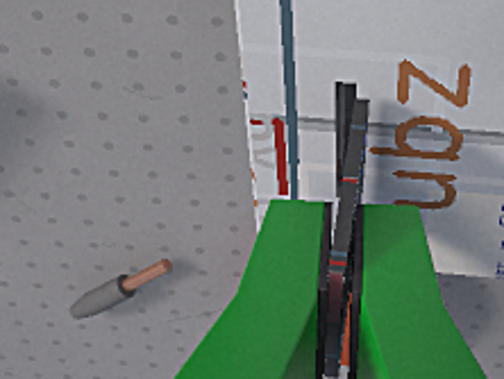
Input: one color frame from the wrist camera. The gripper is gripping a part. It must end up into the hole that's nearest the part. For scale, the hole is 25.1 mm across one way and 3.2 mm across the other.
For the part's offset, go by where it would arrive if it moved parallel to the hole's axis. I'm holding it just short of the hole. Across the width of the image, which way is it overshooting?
To the right.

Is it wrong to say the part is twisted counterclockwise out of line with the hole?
Yes
